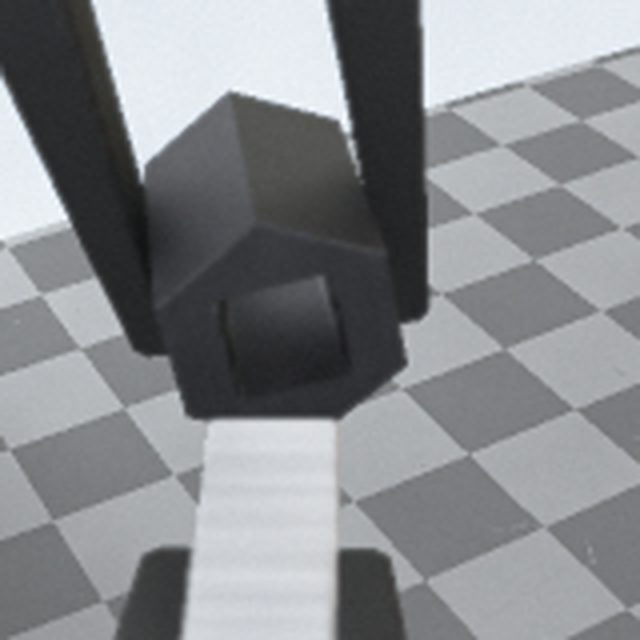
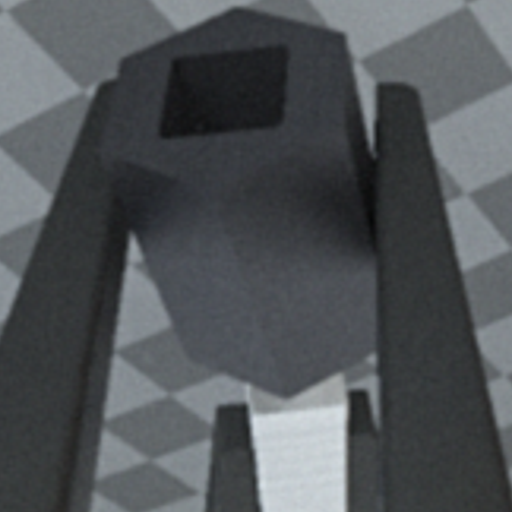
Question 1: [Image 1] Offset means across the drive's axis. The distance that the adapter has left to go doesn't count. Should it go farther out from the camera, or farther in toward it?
Farther out from the camera, 2.0 mm.
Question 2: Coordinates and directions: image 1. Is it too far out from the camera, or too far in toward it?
Too far in toward the camera, 2.0 mm.
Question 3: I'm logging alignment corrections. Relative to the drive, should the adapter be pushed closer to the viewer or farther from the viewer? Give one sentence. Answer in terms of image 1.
It should be pushed farther from the viewer.
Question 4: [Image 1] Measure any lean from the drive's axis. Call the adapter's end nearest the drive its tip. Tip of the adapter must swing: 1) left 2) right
1
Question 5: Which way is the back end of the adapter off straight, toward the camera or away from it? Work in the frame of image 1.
Away from the camera, by 7°.
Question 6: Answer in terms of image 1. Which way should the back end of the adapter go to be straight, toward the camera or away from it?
Toward the camera, by 7°.
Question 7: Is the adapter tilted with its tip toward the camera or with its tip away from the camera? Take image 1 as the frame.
It's tilted 7° with its tip toward the camera.
